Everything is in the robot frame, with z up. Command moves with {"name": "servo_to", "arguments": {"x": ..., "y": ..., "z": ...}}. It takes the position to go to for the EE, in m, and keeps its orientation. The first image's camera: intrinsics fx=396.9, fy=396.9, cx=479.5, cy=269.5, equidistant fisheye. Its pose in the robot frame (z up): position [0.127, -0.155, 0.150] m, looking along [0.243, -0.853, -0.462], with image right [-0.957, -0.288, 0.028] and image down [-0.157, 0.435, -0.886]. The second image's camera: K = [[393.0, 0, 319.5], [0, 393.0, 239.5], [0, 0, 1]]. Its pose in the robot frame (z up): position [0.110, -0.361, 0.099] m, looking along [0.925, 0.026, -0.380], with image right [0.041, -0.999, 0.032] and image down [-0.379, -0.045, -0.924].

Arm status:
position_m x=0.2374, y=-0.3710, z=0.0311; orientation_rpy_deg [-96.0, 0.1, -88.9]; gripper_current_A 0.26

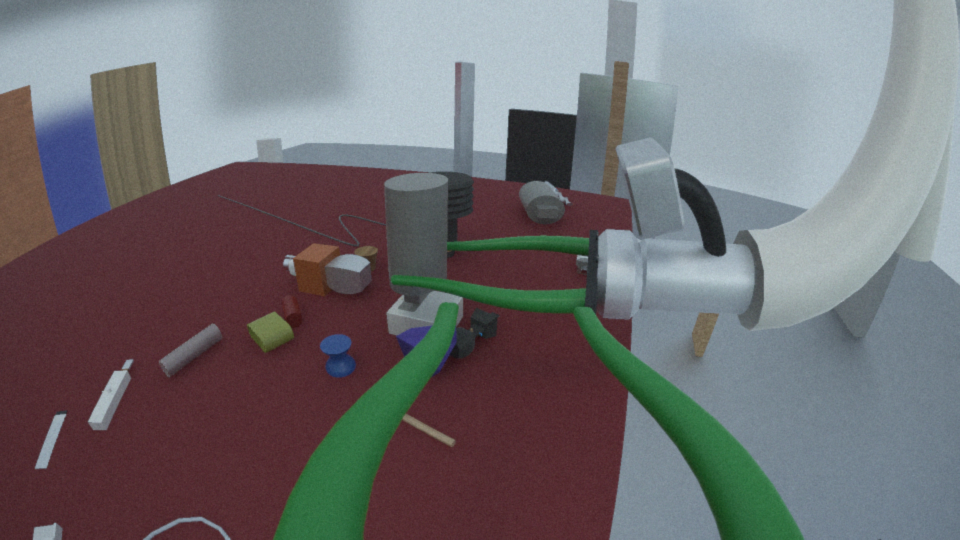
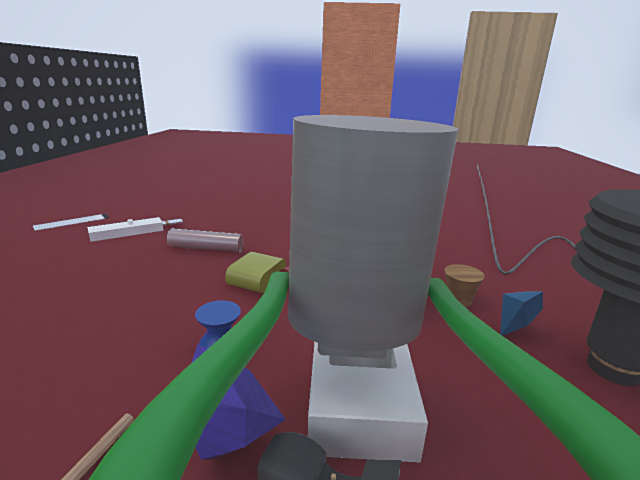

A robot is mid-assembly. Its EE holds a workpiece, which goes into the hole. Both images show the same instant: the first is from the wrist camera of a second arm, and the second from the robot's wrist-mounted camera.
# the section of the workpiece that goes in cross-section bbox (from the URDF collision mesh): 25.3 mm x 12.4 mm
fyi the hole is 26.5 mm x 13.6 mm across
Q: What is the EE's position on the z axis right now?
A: 0.0311 m
